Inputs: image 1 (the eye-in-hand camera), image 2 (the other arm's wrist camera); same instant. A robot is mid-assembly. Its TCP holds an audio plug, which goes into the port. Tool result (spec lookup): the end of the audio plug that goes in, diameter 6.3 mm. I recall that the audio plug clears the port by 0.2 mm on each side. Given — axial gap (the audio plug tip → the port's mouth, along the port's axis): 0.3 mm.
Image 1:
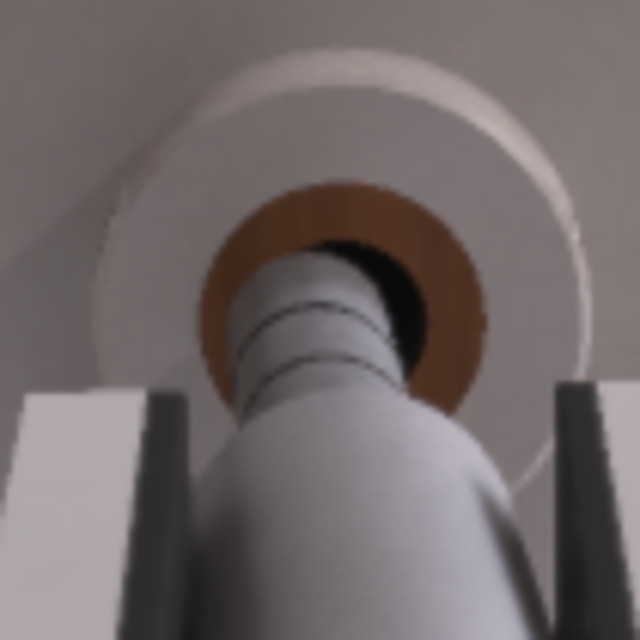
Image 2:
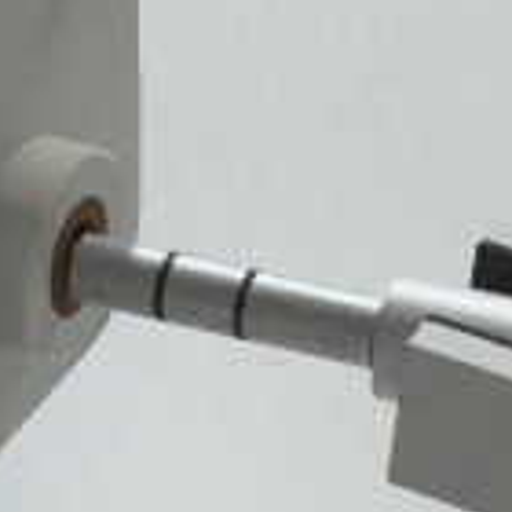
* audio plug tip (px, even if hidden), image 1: (305, 326)
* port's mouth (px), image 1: (342, 324)
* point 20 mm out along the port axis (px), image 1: (341, 465)
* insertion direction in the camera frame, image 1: [-0.01, -0.29, 0.96]
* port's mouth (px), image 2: (78, 256)
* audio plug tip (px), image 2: (73, 265)
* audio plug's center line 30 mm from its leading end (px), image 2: (391, 336)
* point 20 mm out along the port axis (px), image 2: (281, 309)
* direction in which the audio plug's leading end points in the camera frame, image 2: [-0.92, -0.20, 0.33]
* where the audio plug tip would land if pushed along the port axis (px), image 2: (71, 264)
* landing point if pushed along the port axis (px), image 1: (305, 325)
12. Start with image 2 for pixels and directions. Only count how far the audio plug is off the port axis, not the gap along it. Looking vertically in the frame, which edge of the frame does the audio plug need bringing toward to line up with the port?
The top edge
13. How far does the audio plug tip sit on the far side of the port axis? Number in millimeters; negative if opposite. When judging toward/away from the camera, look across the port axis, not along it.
-1
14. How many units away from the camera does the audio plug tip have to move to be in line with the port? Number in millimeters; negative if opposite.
1
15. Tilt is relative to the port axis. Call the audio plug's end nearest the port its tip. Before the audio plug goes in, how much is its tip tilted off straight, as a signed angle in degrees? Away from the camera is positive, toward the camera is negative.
-3°
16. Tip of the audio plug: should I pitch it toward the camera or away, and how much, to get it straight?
Away, 3°
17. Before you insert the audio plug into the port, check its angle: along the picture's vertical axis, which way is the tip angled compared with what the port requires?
Down
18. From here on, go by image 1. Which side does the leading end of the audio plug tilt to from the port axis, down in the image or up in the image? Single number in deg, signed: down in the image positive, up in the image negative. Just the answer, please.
0
